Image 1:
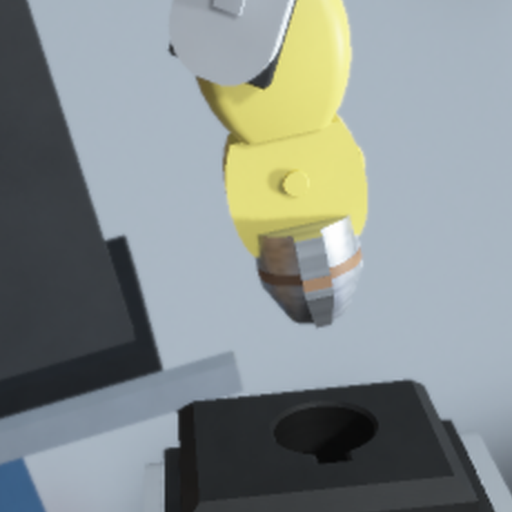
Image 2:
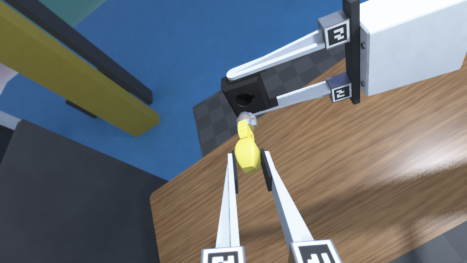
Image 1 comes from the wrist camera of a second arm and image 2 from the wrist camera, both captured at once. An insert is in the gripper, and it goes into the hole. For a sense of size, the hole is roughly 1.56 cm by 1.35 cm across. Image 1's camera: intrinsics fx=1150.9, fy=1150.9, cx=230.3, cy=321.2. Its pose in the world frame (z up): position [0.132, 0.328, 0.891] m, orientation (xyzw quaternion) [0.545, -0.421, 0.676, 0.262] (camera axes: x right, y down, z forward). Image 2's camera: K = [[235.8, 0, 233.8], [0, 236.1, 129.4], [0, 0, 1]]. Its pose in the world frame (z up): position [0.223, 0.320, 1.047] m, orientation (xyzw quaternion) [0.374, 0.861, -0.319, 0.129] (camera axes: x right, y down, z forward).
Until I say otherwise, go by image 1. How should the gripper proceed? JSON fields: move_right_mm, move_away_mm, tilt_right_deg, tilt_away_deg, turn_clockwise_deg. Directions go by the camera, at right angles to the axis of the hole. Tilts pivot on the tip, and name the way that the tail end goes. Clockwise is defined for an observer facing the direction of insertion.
{"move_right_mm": -0.2, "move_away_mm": 0.0, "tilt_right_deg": 7, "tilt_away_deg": 0, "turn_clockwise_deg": 0}
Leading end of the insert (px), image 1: (318, 310)
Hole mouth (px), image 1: (323, 426)
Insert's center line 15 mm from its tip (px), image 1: (297, 201)
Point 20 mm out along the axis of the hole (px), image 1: (316, 289)
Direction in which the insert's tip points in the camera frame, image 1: [0.20, 0.90, 0.40]
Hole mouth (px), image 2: (243, 100)
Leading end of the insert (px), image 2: (244, 114)
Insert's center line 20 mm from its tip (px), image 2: (246, 136)
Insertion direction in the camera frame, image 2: [-0.01, -0.75, 0.66]
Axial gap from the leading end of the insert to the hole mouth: 17.0 mm
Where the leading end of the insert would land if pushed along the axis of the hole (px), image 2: (243, 100)
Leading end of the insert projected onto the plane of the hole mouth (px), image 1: (325, 426)
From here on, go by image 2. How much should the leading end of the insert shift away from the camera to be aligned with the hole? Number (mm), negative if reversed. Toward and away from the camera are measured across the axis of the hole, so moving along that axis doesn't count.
+0.2
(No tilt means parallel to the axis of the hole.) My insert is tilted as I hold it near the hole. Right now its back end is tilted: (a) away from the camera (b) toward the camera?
a
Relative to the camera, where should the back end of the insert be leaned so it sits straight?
Toward the camera
